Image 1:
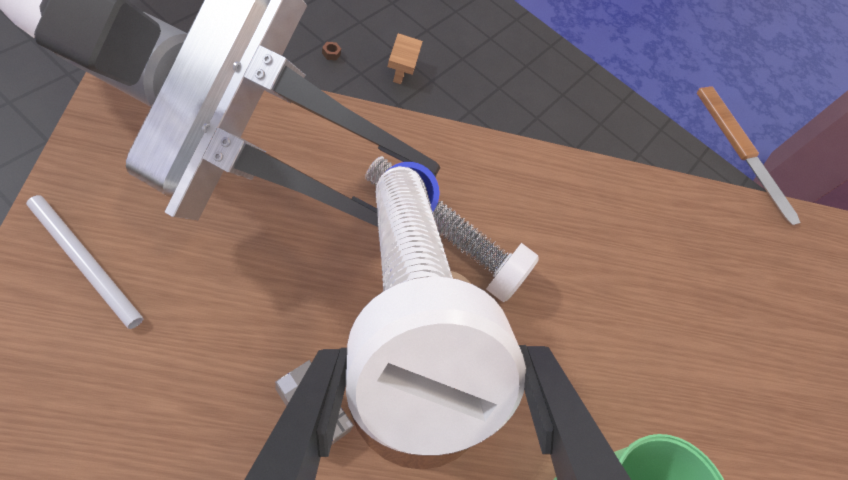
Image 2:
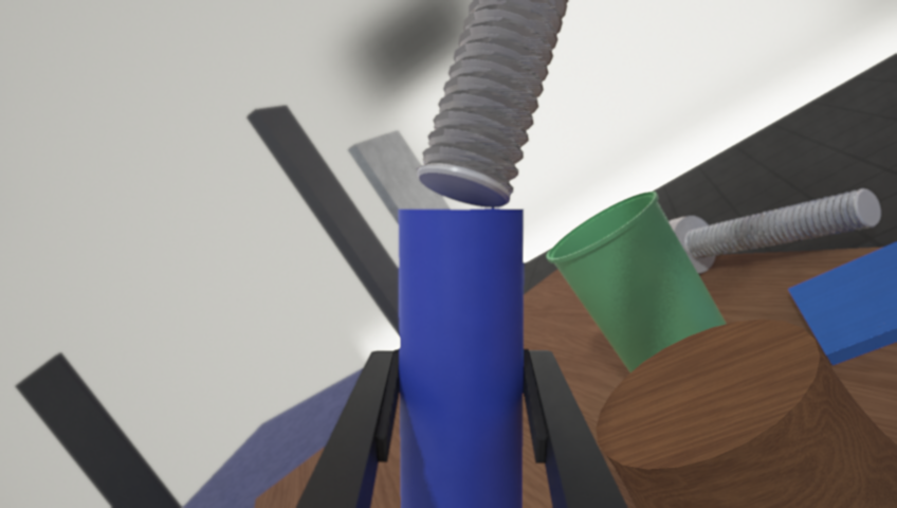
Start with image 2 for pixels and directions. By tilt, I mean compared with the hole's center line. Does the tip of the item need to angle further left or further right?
Further right

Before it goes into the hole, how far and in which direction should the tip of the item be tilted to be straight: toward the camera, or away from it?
14° away from the camera

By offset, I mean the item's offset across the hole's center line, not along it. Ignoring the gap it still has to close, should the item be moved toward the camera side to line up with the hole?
No
